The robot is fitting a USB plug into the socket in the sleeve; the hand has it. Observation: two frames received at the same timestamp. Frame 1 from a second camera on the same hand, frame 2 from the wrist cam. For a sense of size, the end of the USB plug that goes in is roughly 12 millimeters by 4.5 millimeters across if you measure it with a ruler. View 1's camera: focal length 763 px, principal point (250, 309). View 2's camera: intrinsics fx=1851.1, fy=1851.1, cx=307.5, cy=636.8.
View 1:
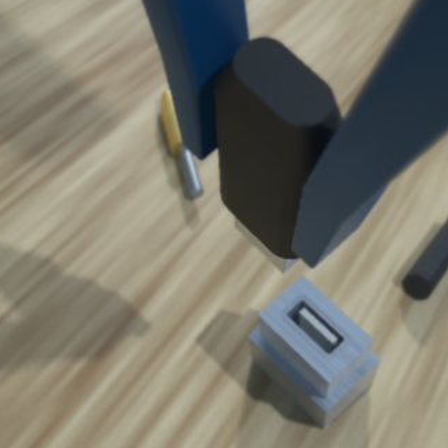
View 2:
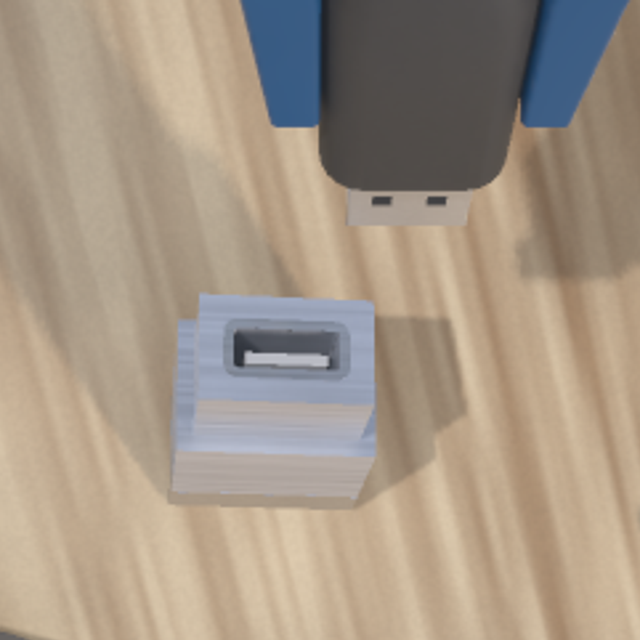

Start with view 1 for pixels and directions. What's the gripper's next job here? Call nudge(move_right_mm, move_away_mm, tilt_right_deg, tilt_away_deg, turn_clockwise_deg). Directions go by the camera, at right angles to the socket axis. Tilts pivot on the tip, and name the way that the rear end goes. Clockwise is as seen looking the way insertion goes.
nudge(8.8, -3.9, -4, 5, 0)
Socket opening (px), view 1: (315, 326)
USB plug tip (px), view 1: (267, 241)
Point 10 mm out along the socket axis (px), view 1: (316, 309)
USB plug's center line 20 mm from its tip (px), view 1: (272, 190)
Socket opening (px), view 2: (287, 349)
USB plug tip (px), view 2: (405, 206)
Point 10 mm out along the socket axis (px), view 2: (295, 316)
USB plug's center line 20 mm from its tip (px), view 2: (417, 105)
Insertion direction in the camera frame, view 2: [-0.11, 0.21, 0.97]
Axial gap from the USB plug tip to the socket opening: 31.3 mm
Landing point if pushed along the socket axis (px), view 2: (363, 324)
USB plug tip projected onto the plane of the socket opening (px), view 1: (272, 309)

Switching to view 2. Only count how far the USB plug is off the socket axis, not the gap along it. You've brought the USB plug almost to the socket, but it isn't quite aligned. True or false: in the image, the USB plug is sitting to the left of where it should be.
False
